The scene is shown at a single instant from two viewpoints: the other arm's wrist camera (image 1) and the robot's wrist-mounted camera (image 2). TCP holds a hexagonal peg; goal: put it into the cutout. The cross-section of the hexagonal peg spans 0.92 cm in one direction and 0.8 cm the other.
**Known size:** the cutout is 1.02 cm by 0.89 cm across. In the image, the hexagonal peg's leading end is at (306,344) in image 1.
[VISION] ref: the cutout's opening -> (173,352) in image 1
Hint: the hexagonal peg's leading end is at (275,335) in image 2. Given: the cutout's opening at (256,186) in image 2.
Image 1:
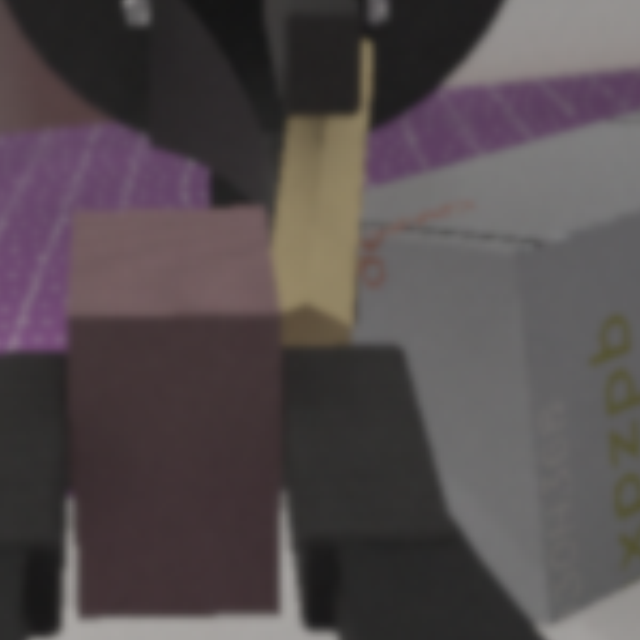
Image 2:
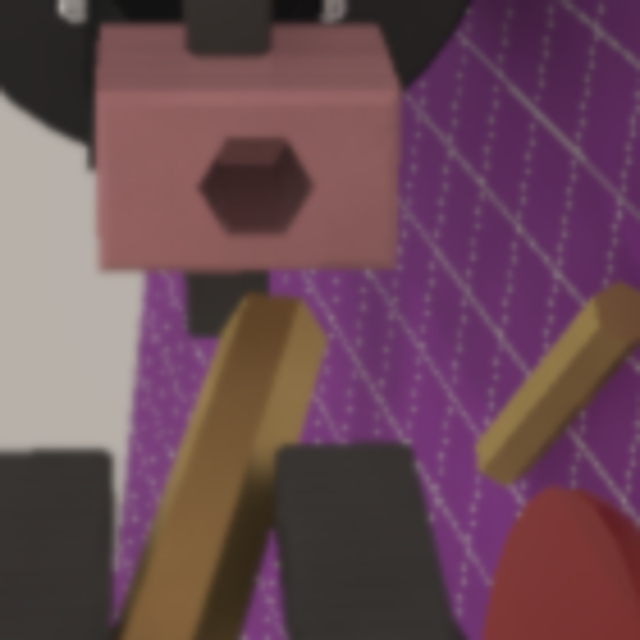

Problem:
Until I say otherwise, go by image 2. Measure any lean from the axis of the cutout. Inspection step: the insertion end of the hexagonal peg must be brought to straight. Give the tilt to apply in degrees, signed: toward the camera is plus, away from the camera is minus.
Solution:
-6°

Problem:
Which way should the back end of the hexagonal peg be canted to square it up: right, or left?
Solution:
It should be canted right.

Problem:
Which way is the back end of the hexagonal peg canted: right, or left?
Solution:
It's canted left.

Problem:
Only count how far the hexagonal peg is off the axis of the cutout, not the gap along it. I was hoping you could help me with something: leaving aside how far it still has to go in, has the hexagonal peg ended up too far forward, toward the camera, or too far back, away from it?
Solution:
back

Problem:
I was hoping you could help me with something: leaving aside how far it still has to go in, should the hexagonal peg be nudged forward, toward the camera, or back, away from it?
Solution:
forward
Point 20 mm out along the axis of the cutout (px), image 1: (169,265)
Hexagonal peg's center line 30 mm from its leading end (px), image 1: (324,169)
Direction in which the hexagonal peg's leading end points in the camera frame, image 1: [-0.13, 0.49, -0.86]
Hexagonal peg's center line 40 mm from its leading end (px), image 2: (186,605)
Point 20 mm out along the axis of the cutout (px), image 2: (266,266)
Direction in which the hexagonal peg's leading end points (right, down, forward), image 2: [0.14, -0.44, 0.89]
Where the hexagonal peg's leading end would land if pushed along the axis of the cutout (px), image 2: (272,316)
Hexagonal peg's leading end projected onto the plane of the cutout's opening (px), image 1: (310,365)

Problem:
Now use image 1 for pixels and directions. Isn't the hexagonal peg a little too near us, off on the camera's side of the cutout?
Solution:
No
